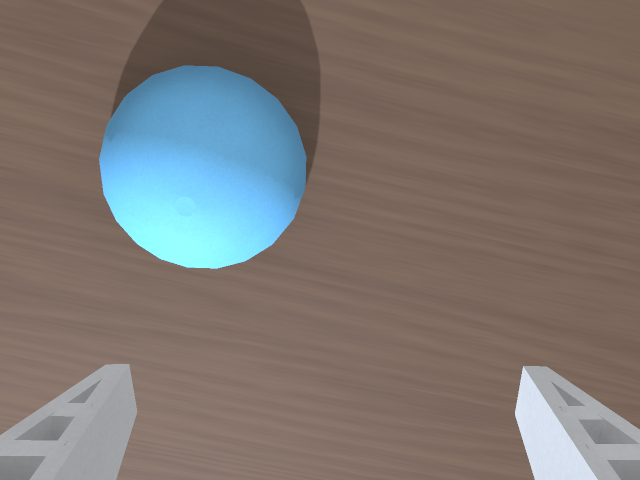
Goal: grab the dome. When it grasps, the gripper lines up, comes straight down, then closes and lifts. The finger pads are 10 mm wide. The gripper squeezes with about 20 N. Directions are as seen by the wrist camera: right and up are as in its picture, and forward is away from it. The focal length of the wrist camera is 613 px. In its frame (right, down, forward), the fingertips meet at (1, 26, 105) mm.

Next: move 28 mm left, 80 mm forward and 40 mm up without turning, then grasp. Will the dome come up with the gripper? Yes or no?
No

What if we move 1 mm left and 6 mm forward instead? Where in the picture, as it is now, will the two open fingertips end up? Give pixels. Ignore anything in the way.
(139, 380) and (504, 382)

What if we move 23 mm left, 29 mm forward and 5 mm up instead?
(68, 333) and (370, 334)

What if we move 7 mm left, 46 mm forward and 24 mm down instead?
(163, 439) and (430, 441)

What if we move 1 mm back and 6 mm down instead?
(131, 427) and (520, 429)

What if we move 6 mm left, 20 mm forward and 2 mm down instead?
(135, 374) and (459, 376)

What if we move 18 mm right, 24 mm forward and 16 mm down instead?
(255, 433) and (568, 435)
